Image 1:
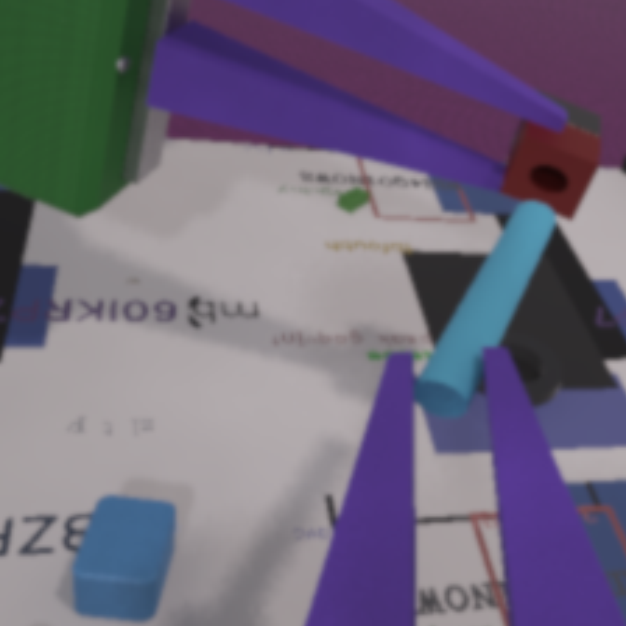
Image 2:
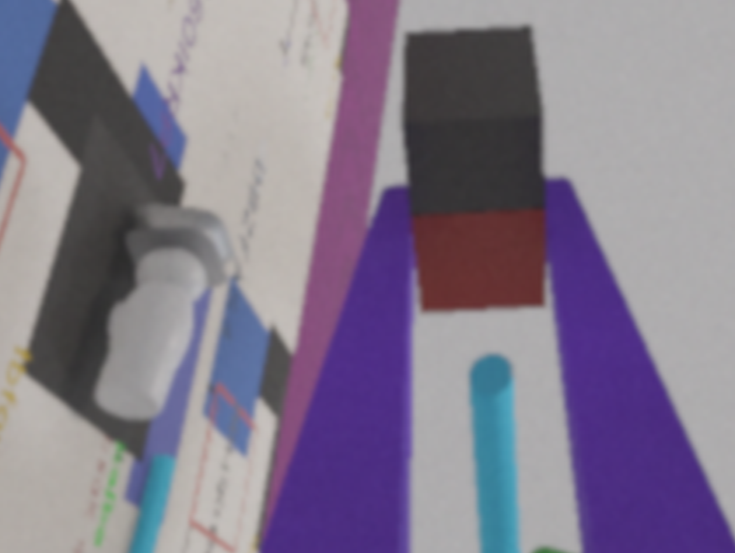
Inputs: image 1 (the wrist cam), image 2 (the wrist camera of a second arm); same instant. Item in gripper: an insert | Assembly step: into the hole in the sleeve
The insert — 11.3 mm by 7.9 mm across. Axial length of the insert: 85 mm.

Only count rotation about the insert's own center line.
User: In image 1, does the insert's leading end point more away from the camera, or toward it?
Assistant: away
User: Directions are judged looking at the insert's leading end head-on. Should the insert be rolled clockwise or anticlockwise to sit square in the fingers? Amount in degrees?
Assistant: 13° clockwise
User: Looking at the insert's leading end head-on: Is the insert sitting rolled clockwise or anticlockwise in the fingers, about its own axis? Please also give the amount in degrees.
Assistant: 13° anticlockwise
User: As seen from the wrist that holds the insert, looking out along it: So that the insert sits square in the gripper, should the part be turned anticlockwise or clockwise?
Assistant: anticlockwise
